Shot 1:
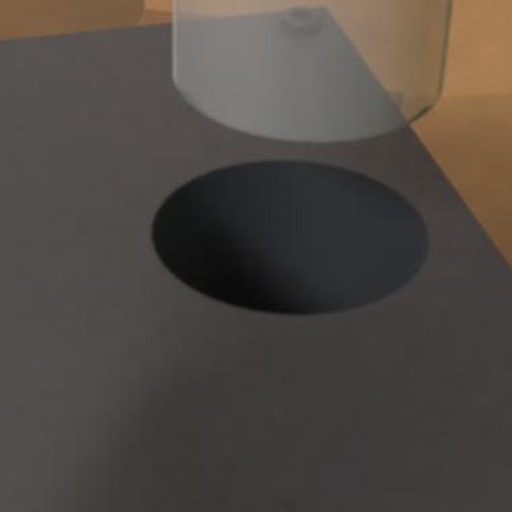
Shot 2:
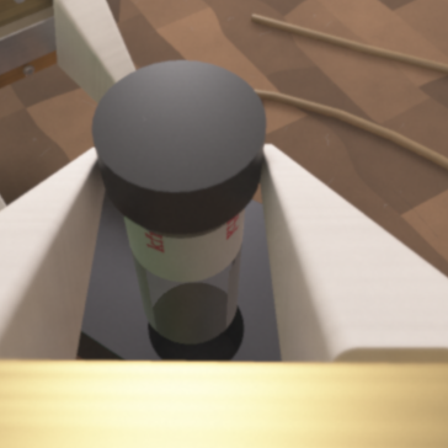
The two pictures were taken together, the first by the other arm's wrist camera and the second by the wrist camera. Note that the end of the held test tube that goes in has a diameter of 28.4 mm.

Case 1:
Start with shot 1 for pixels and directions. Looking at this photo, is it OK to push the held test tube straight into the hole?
Yes. It's lined up and straight, so push it straight in.

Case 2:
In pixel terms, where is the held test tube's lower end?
(307, 81)

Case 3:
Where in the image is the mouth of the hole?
(290, 232)

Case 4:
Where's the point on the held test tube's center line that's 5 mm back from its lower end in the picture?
(310, 38)

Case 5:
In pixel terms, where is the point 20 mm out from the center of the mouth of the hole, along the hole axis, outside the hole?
(298, 74)

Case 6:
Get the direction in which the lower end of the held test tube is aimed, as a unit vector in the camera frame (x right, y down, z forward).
[-0.03, 0.79, 0.62]

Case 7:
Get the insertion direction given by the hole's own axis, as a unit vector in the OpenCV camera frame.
[-0.03, 0.78, 0.62]

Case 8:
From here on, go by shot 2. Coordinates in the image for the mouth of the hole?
(195, 325)

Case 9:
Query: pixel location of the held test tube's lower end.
(189, 299)

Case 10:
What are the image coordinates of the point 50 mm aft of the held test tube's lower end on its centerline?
(183, 207)

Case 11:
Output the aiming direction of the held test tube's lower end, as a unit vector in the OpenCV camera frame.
[0.07, 0.60, 0.80]

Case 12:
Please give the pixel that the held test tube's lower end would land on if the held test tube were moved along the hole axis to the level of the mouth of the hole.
(191, 325)

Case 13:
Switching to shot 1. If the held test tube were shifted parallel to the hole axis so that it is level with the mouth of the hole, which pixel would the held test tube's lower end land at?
(298, 237)

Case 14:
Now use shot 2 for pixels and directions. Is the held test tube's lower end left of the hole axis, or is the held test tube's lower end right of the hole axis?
left
